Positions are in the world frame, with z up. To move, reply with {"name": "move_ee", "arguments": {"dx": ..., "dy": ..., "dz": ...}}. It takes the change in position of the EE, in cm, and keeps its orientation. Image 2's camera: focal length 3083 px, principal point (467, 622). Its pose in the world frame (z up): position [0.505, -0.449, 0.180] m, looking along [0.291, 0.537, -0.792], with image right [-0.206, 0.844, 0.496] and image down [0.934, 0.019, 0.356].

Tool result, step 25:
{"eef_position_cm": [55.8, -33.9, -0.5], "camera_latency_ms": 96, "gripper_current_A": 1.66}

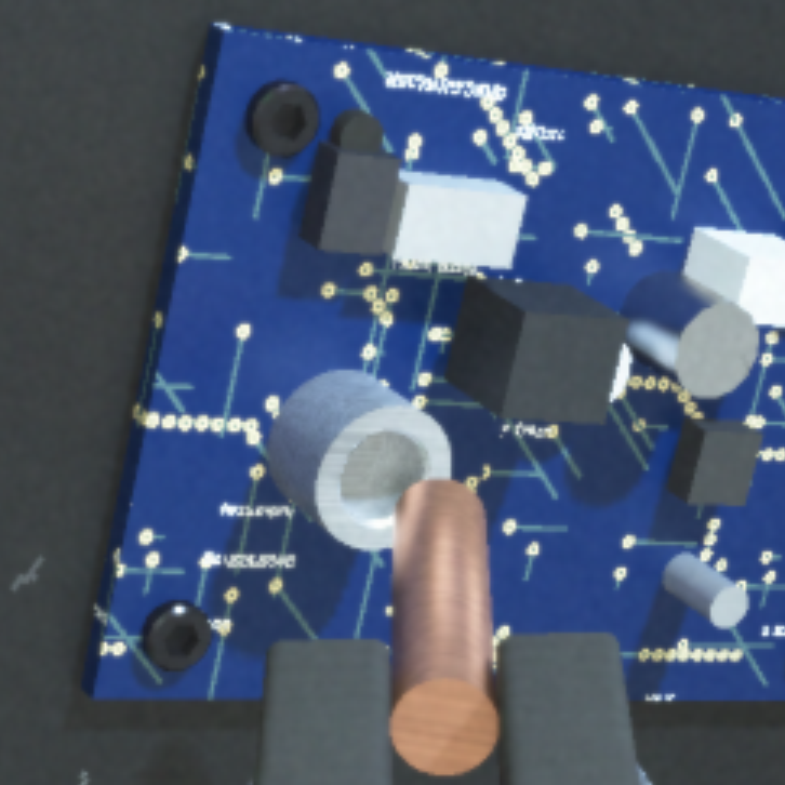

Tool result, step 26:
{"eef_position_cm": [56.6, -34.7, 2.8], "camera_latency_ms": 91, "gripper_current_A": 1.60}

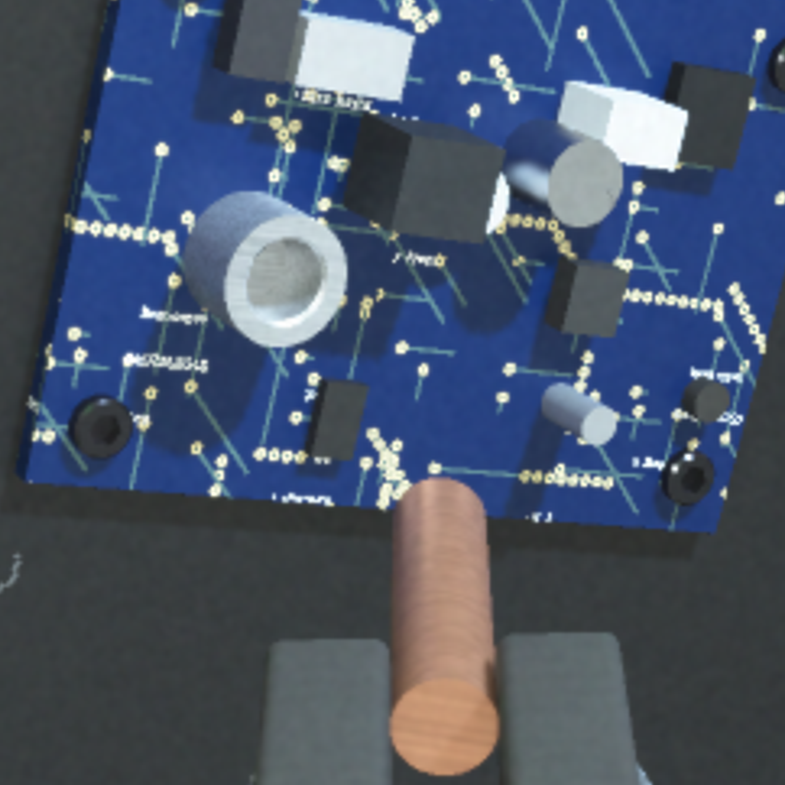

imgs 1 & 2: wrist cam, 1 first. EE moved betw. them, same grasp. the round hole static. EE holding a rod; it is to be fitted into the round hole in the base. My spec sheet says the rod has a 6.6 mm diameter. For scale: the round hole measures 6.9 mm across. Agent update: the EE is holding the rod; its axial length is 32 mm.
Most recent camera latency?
91 ms
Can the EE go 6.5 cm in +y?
{"name": "move_ee", "arguments": {"dx": 0.0, "dy": 6.5, "dz": 0.0}}
